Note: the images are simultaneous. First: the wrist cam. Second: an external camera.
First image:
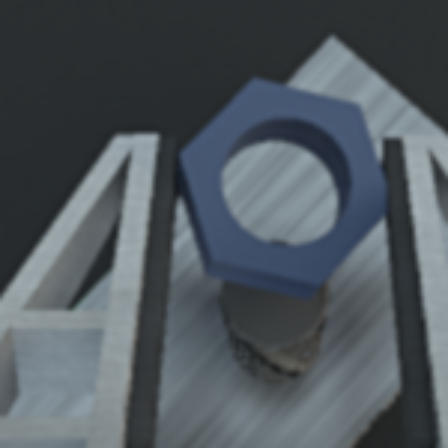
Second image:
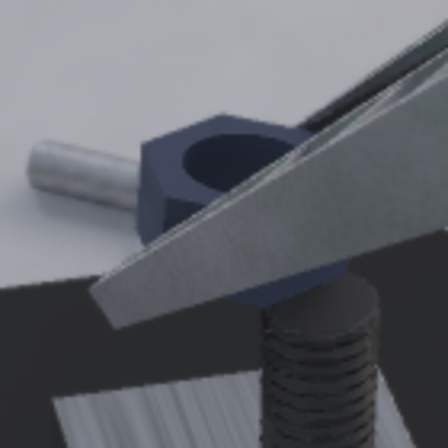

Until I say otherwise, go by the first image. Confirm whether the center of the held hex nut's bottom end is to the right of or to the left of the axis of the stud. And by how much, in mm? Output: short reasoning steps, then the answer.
Bottom at [276, 201], stud at [274, 294]
Gap along the axis ≈ 1.1 mm
Pushed straight on, it lands at [276, 204]
Its miss has a component of 1.3 px to the right
Scale that way ≈ 11.24 px/mm
Offset = 1.3 / 11.24 = 0.1 mm
So: Right, 0.1 mm
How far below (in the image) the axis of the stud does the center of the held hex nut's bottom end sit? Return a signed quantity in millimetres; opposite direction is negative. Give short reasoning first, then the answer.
Bottom at [276, 201], stud at [274, 294]
Gap along the axis ≈ 1.1 mm
Pushed straight on, it lands at [276, 204]
Its miss has a component of 89.8 px toward the top of the picture
Scale that way ≈ 11.05 px/mm
Offset = 89.8 / 11.05 = 8.1 mm
So: -8.1
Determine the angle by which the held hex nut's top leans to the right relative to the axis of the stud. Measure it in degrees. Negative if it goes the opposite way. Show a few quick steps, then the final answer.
Bottom at [276, 201]
10 mm back along its center line: [289, 176]
If it were straight, that would be at [275, 175]
The difference has a component of 13.6 px to the right
At about 12.07 px/mm, that's 13.6 / 12.07 = 1.1 mm
Its top leans asin(1.1 / 10) = 6° that way, so its bottom points to the left
So: 6
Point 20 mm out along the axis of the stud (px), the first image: [274, 252]
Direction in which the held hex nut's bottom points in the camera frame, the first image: [-0.11, 0.20, 0.97]
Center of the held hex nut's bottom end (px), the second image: [240, 253]
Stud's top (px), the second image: [320, 297]
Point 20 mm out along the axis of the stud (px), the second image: [325, 92]
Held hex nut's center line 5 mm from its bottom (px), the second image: [244, 201]
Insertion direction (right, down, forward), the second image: [0.00, 0.83, 0.55]
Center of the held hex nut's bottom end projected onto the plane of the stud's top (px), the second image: [240, 265]
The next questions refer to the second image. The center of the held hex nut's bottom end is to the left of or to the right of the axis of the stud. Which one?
Left
